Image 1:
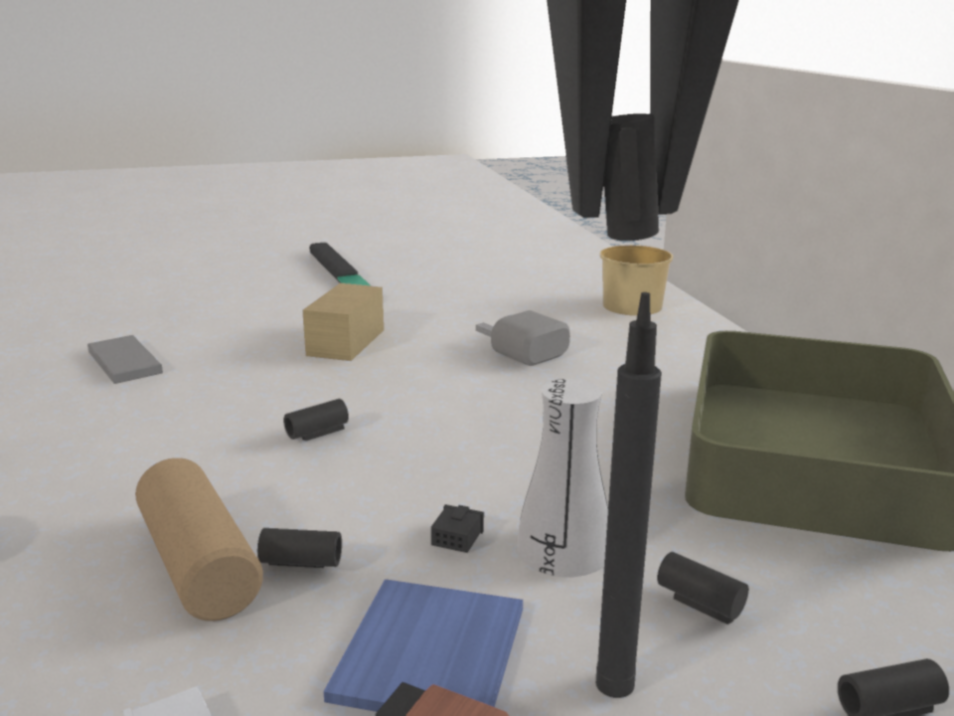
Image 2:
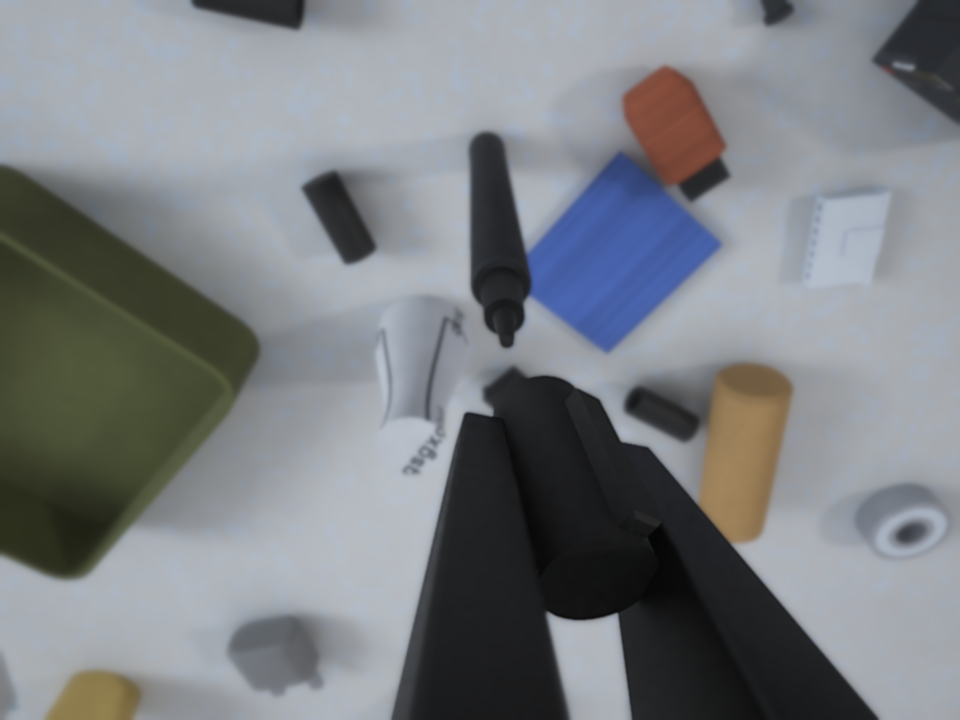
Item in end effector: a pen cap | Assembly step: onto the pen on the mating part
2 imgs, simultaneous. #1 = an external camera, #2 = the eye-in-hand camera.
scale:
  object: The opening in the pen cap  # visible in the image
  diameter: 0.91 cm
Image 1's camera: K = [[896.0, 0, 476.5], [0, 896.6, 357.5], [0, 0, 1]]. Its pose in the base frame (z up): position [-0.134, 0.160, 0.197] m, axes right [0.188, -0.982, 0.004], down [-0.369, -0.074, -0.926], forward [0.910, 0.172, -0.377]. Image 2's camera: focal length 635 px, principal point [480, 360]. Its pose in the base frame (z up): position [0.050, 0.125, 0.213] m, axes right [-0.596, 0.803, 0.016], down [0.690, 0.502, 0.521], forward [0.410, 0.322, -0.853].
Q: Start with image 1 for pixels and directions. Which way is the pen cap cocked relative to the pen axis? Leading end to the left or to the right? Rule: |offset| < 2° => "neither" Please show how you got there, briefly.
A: Leading end at [633, 233]
20 mm back along its center line: [628, 153]
If it were straight, that would be at [638, 152]
The difference has a component of 10.2 px to the left
At about 4.23 px/mm, that's 10.2 / 4.23 = 2.4 mm
Its tail end leans asin(2.4 / 20) = 7° that way, so its leading end points to the right
=> right

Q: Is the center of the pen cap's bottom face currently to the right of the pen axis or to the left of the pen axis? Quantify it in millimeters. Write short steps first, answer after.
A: Leading end at [633, 233], pen at [645, 293]
Gap along the axis ≈ 15.3 mm
Pushed straight on, it lands at [628, 292]
Its miss has a component of 16.7 px to the left
Scale that way ≈ 3.99 px/mm
Offset = 16.7 / 3.99 = 4.2 mm
=> left, 4.2 mm

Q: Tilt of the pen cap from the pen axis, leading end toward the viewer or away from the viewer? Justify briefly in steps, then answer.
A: Leading end at [633, 233]
20 mm back along its center line: [628, 153]
If it were straight, that would be at [638, 152]
The difference has a component of 0.7 px toward the viewer
At about 0.68 px/mm, that's 0.7 / 0.68 = 1.0 mm
Its tail end leans asin(1.0 / 20) = 3° that way, so its leading end points away from the viewer
=> away
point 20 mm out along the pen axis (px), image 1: [651, 215]
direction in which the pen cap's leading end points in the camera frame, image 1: [0.12, 0.91, 0.40]
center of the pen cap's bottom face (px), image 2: [537, 412]
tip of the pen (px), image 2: [507, 342]
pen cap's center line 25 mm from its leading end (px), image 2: [588, 556]
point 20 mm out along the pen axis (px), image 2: [515, 418]
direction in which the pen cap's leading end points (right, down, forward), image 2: [-0.14, -0.54, 0.83]
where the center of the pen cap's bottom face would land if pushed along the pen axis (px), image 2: [528, 355]
